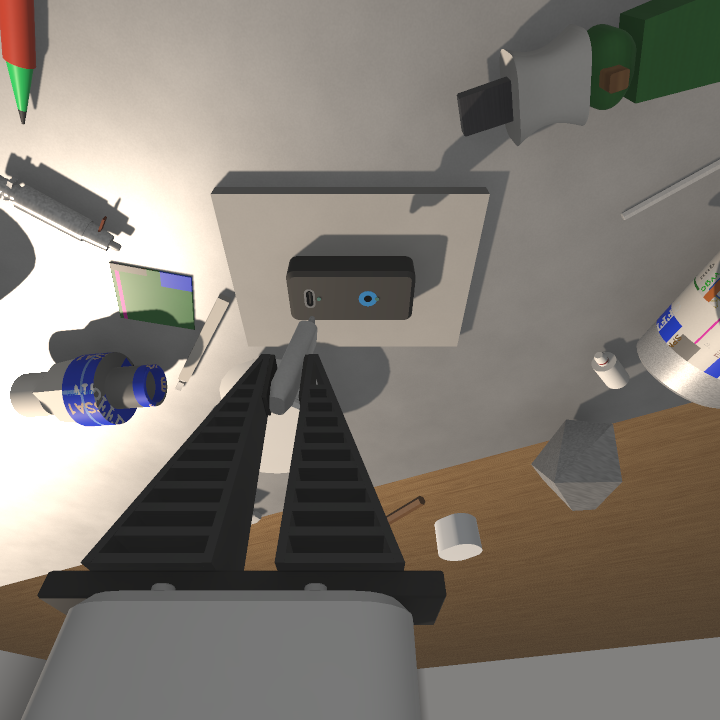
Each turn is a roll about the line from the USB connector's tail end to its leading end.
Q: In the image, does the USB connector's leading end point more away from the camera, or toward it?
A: away
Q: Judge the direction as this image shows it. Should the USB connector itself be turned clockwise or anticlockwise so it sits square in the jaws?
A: anticlockwise
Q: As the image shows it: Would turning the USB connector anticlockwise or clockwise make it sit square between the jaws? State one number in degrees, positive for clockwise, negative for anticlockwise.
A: -7.1
